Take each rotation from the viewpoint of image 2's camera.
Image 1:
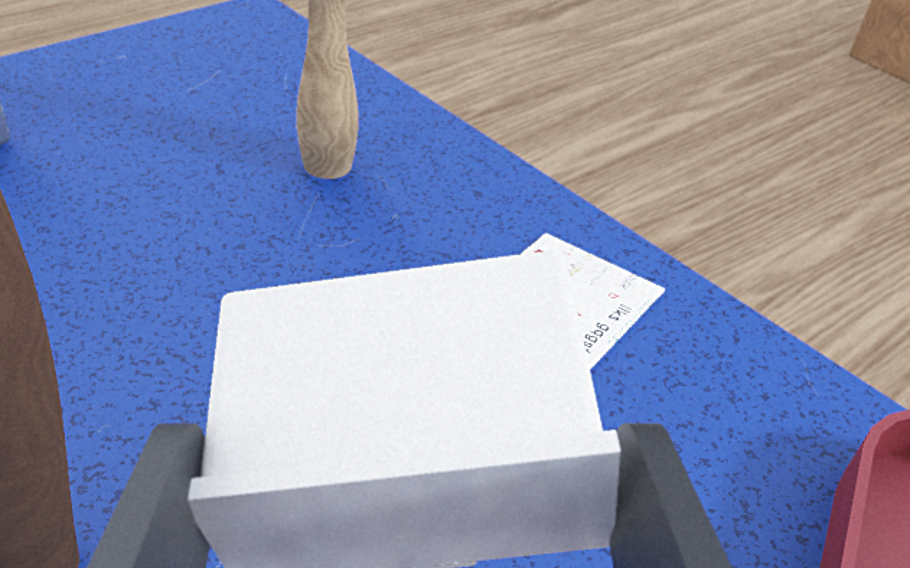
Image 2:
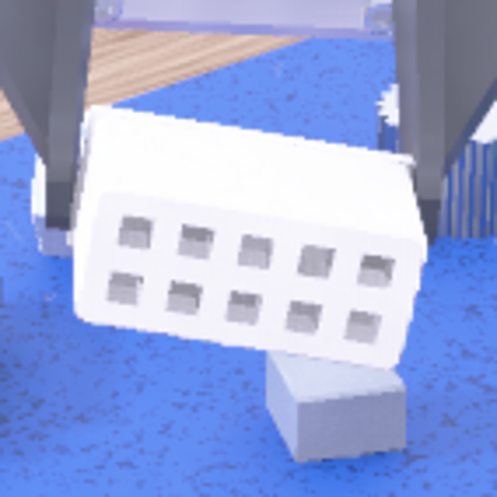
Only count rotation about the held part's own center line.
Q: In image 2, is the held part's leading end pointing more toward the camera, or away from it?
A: toward
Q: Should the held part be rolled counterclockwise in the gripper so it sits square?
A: yes
